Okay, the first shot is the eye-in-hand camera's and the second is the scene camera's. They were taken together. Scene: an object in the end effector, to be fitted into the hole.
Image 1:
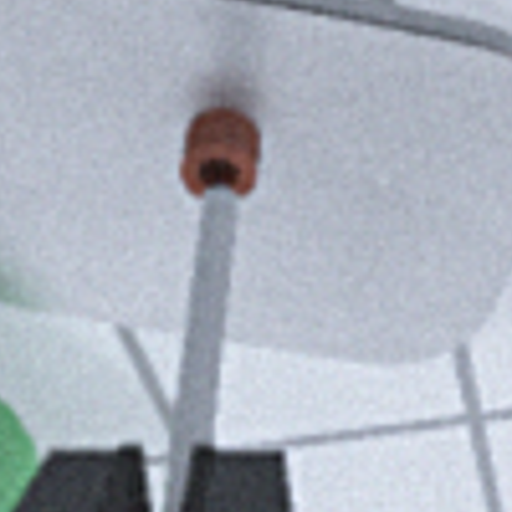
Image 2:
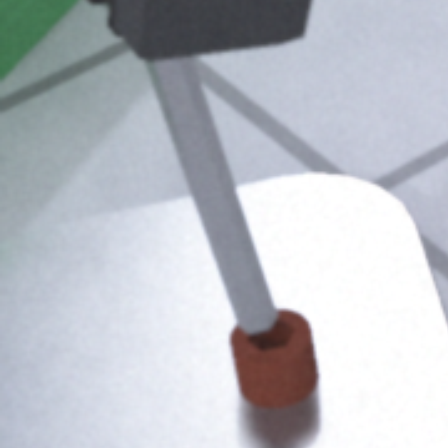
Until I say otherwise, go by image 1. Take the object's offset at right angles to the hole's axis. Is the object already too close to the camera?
No
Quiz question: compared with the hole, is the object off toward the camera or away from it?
Away from it
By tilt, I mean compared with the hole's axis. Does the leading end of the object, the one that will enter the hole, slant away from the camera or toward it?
toward
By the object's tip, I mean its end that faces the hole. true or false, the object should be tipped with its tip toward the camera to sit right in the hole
false
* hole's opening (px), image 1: [218, 174]
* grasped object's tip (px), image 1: [220, 198]
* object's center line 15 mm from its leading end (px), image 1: [205, 321]
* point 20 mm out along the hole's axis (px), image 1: [201, 322]
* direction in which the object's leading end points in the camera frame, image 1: [-0.01, -0.79, 0.62]
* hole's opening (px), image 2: [270, 334]
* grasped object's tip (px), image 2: [258, 321]
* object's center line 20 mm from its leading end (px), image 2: [203, 160]
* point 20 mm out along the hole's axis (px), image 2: [240, 170]
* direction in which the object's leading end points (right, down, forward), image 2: [0.12, 0.74, 0.66]
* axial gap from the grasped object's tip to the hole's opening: 2.5 mm
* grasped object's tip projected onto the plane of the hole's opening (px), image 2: [262, 340]
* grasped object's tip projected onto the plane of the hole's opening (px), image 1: [222, 182]
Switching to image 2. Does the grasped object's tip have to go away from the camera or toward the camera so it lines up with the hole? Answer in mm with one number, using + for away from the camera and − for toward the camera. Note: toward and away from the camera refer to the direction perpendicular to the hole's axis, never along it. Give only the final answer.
0.6
